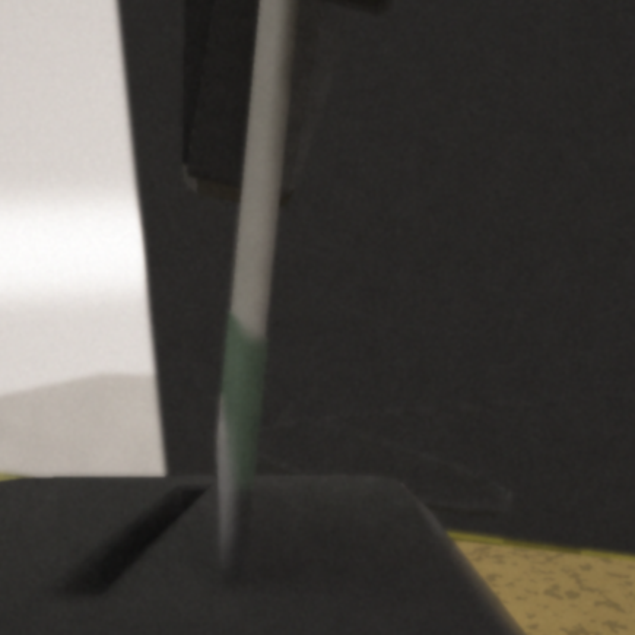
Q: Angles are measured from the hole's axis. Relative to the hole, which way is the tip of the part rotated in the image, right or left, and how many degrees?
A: Left, 6 degrees

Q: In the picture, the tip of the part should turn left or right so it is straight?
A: right

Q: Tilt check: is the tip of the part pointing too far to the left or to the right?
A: left

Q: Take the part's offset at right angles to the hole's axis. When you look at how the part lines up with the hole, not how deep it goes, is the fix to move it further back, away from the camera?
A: Yes

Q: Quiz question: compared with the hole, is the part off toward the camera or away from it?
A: Toward it

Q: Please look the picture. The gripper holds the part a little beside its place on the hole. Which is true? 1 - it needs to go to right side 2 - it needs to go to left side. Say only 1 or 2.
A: 2

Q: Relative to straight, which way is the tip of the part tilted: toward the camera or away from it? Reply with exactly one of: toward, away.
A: away

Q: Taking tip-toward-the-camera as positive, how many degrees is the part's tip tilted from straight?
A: -7 degrees

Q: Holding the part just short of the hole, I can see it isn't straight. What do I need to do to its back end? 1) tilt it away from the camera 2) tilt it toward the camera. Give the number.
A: 1
